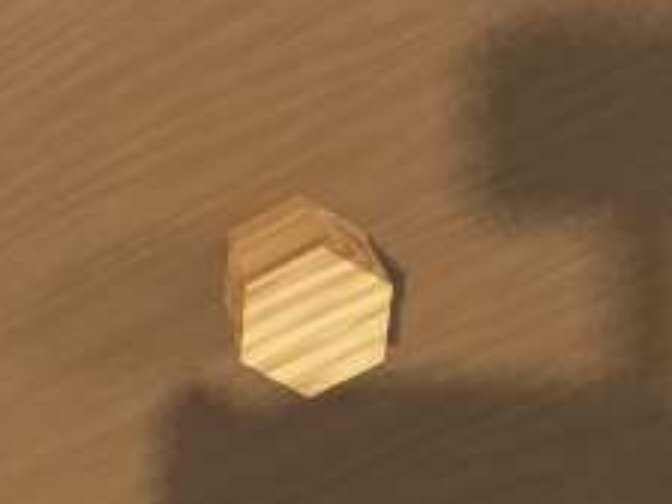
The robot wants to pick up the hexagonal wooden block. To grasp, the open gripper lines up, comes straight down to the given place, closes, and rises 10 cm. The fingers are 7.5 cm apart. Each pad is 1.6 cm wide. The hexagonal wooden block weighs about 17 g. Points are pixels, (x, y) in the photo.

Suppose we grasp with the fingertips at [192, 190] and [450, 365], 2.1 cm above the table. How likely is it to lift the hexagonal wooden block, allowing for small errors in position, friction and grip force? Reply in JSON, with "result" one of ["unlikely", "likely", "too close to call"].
{"result": "likely"}
